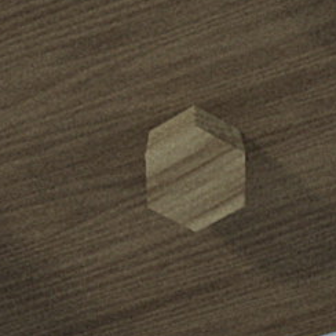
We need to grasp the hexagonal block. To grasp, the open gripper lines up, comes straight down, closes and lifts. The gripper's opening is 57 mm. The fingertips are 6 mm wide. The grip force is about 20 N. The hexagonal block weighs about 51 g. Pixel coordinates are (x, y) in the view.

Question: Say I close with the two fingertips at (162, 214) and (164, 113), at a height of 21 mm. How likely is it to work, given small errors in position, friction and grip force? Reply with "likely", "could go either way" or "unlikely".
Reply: could go either way
